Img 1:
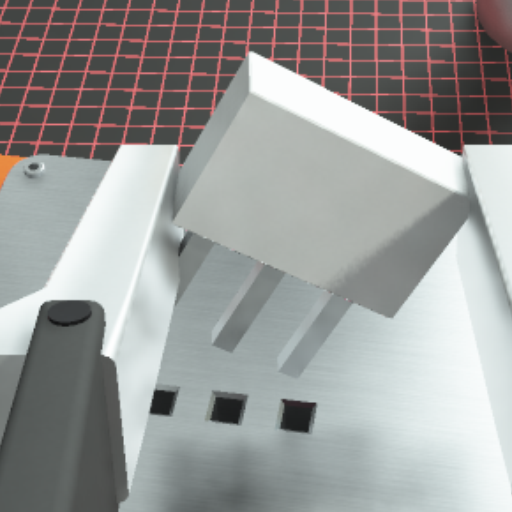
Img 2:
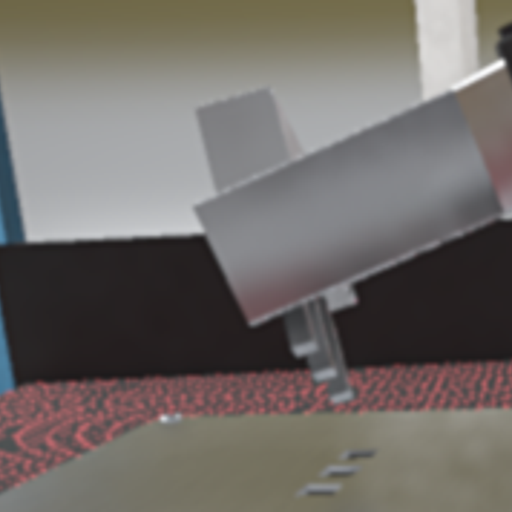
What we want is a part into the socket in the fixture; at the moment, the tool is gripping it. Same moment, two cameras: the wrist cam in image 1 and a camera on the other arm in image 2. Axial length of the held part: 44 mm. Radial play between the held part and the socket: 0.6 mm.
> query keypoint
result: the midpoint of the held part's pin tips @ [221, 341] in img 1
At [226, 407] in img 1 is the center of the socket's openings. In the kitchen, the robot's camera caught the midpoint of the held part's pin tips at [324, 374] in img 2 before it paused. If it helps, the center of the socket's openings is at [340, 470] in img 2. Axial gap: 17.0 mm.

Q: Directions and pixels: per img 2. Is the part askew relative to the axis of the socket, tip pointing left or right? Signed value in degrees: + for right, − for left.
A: 8

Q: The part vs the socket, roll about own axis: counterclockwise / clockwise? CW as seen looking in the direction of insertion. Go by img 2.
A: counterclockwise

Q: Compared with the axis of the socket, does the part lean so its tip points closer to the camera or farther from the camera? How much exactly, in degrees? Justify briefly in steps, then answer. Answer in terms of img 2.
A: If it were straight, the part would be seen about 81° from end-on
It's seen about 113° from end-on
Its top leans 113 - 81 = 32° farther from the camera, so its tip points closer to the camera
Answer: 32 degrees closer
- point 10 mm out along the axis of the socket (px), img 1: [222, 373]
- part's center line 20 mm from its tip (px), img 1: [282, 250]
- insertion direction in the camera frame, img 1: [0.00, 0.69, 0.73]
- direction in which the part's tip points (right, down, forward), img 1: [-0.50, 0.74, 0.45]
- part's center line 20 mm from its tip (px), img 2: [297, 272]
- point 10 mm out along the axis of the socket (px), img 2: [334, 414]
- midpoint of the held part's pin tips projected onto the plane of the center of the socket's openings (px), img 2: [334, 470]
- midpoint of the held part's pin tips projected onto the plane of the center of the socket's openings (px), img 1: [228, 402]

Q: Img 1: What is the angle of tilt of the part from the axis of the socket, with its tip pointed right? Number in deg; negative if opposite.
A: -32

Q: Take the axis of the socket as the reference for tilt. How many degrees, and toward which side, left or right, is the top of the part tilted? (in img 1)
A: 32 degrees, right
